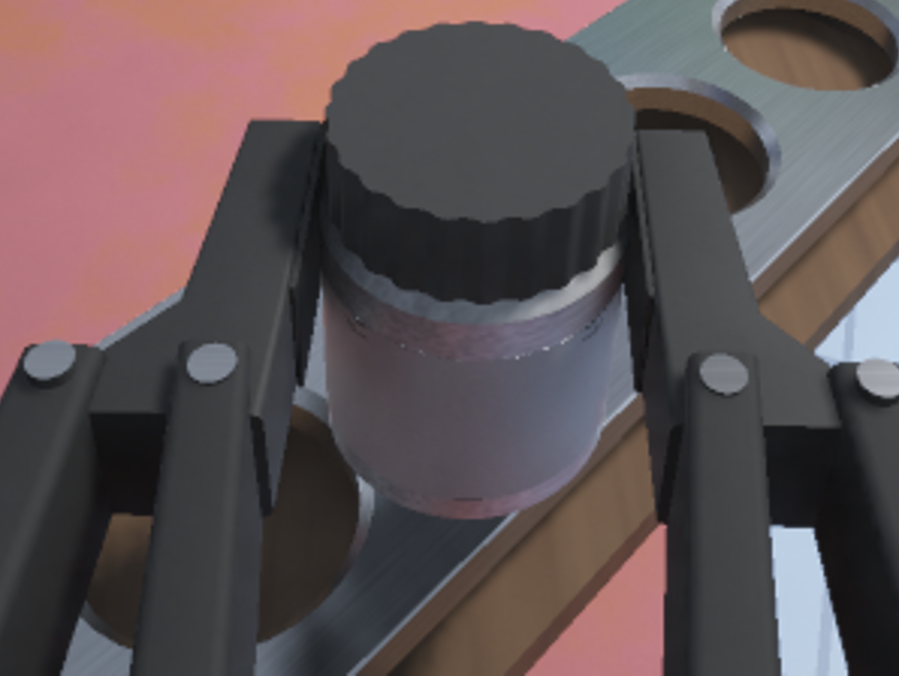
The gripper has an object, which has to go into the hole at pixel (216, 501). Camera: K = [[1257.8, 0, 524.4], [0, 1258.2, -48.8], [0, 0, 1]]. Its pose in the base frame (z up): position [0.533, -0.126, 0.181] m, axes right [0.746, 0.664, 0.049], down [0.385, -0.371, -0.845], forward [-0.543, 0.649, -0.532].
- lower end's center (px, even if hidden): [466, 402]
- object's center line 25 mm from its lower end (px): [473, 269]
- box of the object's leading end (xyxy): [343, 308, 588, 512]
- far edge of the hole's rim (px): [222, 385]
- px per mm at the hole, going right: 7.5
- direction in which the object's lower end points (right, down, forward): [-0.06, 0.84, 0.53]
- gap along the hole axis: 17.8 mm
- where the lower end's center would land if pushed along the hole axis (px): [463, 484]

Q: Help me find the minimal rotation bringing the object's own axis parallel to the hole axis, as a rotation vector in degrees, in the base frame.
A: [0, 0, 0]

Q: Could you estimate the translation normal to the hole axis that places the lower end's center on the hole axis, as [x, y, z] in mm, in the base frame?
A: [-22.8, -25.4, 0.0]

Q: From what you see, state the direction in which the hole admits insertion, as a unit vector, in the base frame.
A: [0.00, 0.00, -1.00]

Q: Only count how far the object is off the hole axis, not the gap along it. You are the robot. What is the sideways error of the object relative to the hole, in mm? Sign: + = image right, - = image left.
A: +34.1 mm

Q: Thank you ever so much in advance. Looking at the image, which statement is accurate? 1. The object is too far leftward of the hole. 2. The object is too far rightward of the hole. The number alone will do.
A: 2

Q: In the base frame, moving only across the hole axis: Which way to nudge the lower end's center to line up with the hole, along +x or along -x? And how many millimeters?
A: 22.8 mm -x

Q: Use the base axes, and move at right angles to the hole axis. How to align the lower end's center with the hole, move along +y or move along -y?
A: -y
